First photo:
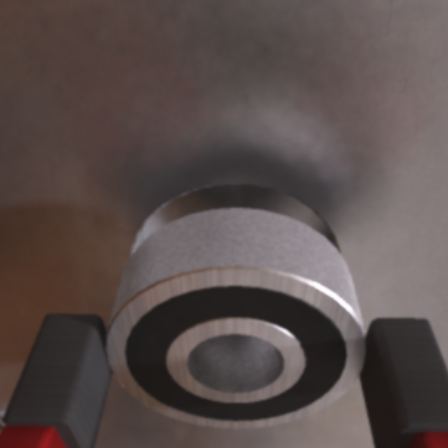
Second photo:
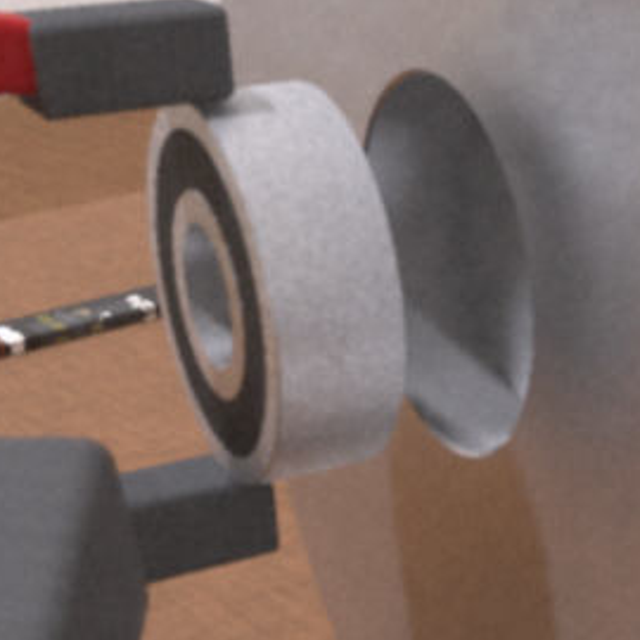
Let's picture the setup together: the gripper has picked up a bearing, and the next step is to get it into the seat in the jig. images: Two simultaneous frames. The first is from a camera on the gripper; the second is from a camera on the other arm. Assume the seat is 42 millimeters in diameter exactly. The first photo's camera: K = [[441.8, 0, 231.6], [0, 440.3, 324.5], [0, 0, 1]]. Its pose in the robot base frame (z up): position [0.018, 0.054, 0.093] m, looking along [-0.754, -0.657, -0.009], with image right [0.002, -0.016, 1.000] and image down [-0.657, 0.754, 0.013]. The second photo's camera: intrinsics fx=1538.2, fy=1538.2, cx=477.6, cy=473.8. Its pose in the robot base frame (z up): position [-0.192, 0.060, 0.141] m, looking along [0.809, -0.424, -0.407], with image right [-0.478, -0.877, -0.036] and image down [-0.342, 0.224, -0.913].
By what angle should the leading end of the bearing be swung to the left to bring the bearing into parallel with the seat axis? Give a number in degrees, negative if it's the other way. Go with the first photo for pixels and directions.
0
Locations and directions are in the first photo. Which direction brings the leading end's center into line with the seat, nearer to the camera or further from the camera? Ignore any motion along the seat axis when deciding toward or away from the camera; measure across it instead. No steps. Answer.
Further
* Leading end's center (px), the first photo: (236, 306)
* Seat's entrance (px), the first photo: (235, 277)
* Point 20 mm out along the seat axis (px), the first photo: (234, 353)
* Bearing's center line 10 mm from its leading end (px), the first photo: (235, 349)
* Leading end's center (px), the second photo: (324, 275)
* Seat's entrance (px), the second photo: (437, 267)
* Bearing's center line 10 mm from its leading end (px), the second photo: (237, 291)
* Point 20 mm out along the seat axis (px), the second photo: (267, 298)
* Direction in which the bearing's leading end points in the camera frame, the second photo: [0.89, -0.22, 0.41]
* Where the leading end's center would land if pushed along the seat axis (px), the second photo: (423, 258)
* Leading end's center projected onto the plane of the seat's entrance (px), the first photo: (236, 263)
